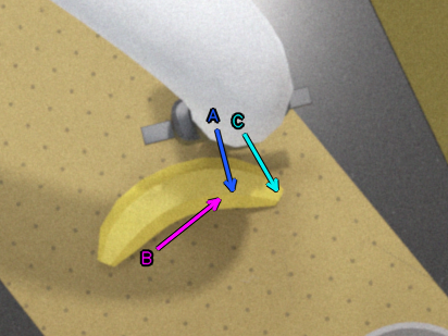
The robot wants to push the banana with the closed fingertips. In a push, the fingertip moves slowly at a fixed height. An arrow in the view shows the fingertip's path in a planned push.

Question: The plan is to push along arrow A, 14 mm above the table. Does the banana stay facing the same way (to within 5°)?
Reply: No
